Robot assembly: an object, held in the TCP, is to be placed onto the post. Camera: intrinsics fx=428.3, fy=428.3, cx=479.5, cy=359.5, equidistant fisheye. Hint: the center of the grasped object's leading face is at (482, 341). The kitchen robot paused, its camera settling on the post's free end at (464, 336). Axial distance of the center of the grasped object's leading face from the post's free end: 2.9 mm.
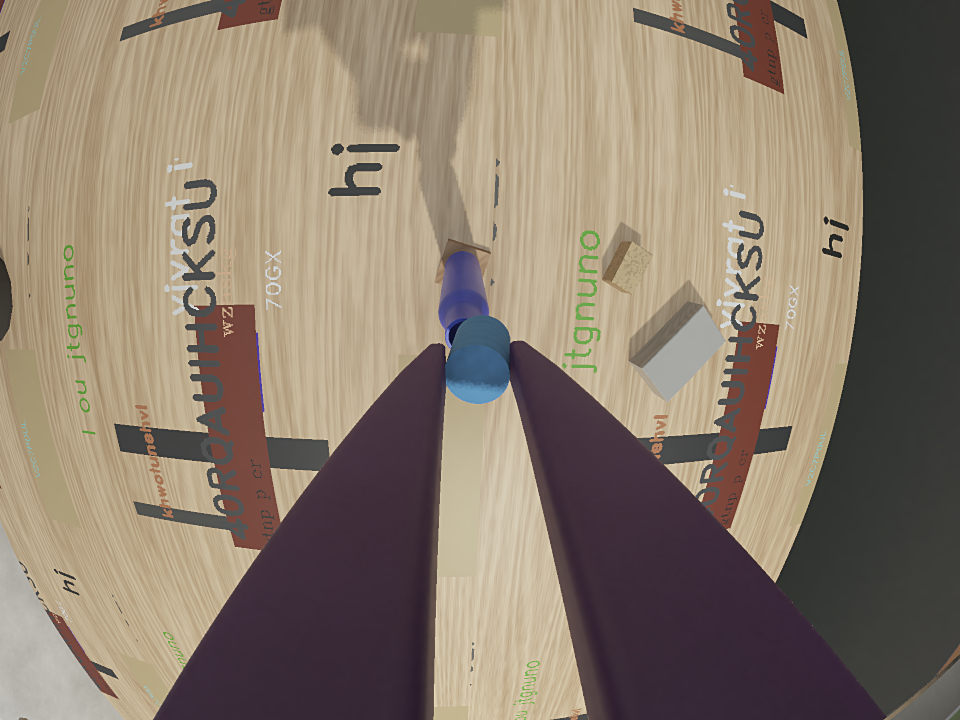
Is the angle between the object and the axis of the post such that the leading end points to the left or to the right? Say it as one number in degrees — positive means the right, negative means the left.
+7
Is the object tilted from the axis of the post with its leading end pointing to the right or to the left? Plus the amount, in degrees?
7 degrees right
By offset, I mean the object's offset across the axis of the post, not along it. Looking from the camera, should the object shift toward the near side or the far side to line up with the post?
Near side
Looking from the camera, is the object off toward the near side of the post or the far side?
Far side
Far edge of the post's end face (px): (466, 354)
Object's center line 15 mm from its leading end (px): (479, 361)
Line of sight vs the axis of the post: 21 degrees
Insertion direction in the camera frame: [-0.05, -0.42, 0.91]
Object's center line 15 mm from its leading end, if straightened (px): (485, 361)
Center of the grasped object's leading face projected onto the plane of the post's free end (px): (482, 337)
